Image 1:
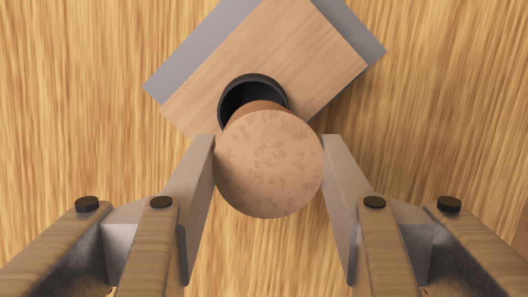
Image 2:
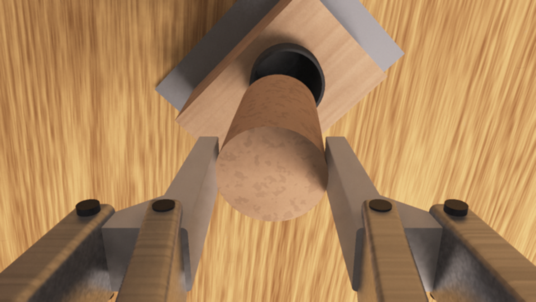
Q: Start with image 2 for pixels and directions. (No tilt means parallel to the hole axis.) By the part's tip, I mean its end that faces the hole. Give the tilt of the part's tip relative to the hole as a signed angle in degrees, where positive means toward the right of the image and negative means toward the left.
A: +4°
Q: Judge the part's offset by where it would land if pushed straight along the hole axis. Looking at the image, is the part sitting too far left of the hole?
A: Yes
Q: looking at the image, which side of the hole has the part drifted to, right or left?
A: left
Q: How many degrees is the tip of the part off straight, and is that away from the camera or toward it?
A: 7°, toward the camera
